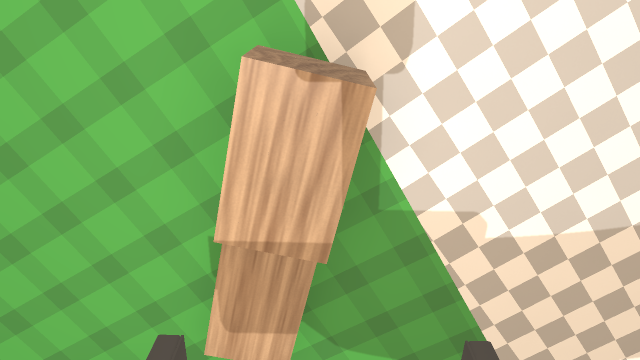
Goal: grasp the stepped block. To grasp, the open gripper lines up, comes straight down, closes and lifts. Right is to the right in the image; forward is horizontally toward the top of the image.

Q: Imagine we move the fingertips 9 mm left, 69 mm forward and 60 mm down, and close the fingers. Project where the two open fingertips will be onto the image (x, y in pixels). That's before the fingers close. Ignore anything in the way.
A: [186, 80] and [408, 86]

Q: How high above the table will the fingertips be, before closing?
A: 14 mm

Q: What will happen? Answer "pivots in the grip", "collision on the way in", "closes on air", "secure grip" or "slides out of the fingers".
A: secure grip

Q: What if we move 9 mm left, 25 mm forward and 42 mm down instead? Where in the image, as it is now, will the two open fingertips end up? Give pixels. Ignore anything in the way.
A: [187, 213] and [408, 218]
